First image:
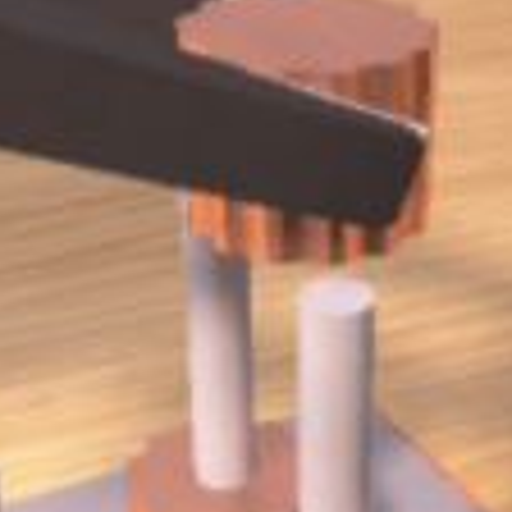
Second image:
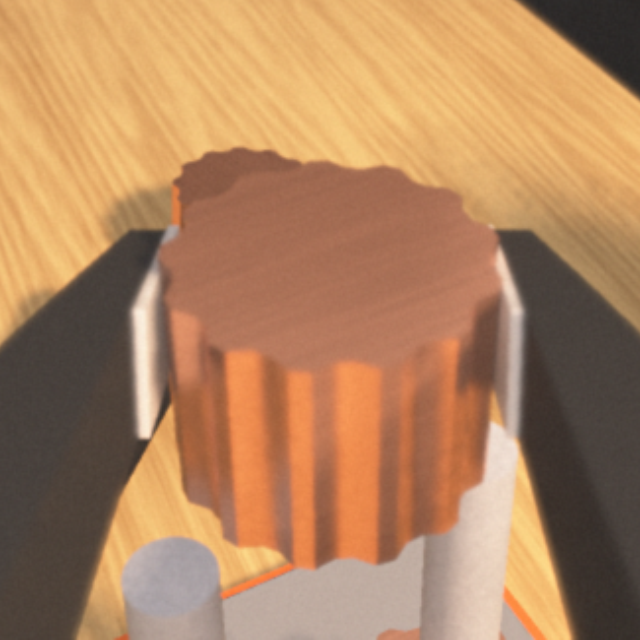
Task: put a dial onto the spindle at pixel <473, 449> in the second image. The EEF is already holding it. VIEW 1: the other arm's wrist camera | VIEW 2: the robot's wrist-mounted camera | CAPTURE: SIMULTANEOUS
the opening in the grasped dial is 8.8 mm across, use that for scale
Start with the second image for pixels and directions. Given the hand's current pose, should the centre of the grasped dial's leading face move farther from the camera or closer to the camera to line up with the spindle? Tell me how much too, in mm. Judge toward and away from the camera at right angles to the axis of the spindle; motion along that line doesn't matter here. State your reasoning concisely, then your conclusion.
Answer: The second image: leading end at (331, 443), spindle at (473, 449)
The first image: leading end at (308, 209), spindle at (337, 295)
Let g be the gap along the axis, d the offset away from the second image's camera, and s the offset to the right in the second image
s ≈ -13.4 mm
In the second image it looks -0.8 mm out along the axis: 0.7 g + 0.71 d + 0.05 s = -0.8
In the first image it looks -3.5 mm across the axis (right is positive): 1.0 d - 0.03 s = -3.5
Solving: g = 3.8 mm, d = -3.9 mm
Answer: 3.9 mm farther

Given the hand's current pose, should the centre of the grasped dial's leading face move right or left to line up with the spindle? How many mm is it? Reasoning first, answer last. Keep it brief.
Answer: Leading end at (331, 443), spindle at (473, 449)
Gap along the axis ≈ 3.9 mm
Pushed straight on, it lands at (332, 473)
Its miss has a component of 140.3 px left
Scale that way ≈ 10.5 px/mm
Offset = 140.3 / 10.5 = 13.4 mm
Answer: 13.4 mm right
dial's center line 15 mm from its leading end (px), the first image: (308, 88)
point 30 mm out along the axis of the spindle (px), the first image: (340, 33)
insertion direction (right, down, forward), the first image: [-0.03, 0.84, 0.54]
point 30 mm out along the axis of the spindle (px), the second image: (493, 194)
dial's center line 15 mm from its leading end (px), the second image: (331, 320)
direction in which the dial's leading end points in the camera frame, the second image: [0.00, 0.84, 0.55]
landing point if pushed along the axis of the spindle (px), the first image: (308, 239)

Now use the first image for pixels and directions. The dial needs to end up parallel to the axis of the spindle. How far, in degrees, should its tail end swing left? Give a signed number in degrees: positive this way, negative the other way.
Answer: 0
